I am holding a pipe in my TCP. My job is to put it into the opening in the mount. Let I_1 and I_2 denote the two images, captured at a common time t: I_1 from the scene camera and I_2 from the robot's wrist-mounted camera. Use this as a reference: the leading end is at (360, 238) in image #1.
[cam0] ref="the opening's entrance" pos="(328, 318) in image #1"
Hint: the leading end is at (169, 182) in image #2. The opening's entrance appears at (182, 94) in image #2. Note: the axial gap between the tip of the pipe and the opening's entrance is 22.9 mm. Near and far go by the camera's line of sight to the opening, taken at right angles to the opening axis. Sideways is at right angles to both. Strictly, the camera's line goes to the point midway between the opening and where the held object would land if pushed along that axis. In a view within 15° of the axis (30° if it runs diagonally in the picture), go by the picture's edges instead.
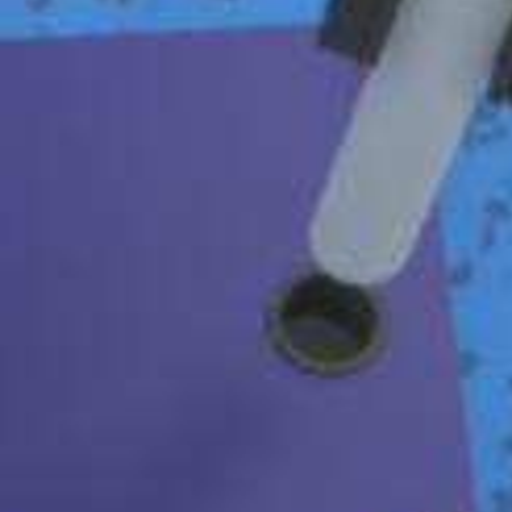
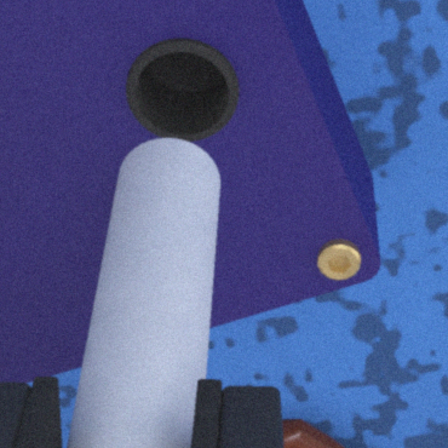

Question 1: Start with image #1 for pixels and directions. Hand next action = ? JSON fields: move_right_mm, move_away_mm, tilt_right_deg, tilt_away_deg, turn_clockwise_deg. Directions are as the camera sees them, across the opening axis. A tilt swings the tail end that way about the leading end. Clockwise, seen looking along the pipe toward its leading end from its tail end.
{"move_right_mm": 0.1, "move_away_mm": 0.1, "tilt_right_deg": 0, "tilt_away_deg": 0, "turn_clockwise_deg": 0}
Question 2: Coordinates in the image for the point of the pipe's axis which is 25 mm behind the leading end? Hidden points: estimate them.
(399, 143)
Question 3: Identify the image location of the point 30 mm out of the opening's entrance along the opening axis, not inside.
(372, 211)
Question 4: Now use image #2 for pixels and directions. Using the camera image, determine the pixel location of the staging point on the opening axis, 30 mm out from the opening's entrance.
(165, 213)
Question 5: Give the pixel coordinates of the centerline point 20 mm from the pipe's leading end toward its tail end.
(156, 277)
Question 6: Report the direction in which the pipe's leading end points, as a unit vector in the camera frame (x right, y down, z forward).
[0.00, -0.53, 0.85]
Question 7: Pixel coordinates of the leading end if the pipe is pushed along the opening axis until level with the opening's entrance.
(181, 94)
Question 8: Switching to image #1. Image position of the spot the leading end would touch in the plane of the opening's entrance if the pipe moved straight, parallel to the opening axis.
(327, 318)
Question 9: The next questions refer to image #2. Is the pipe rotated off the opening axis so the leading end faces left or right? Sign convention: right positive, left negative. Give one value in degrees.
0
